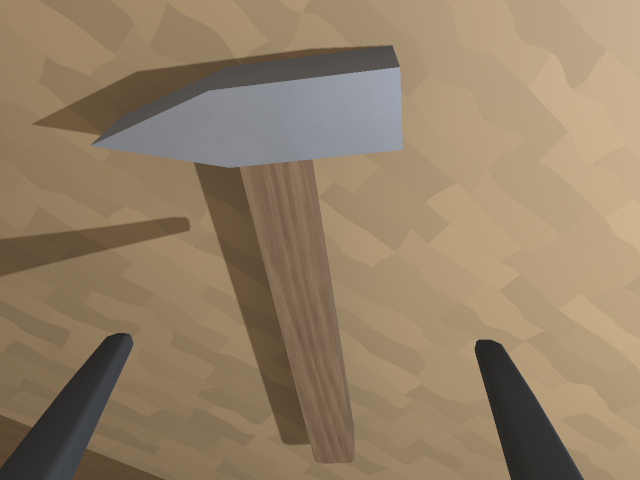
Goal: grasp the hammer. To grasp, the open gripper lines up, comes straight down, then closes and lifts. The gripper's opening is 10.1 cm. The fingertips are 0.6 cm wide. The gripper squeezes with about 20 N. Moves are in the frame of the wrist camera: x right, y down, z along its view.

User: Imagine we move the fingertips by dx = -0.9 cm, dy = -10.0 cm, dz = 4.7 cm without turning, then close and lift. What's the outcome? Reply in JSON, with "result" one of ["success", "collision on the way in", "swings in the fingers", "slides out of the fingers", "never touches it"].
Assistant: {"result": "slides out of the fingers"}

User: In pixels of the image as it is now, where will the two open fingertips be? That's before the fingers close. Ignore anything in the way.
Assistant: (155, 64) and (411, 61)
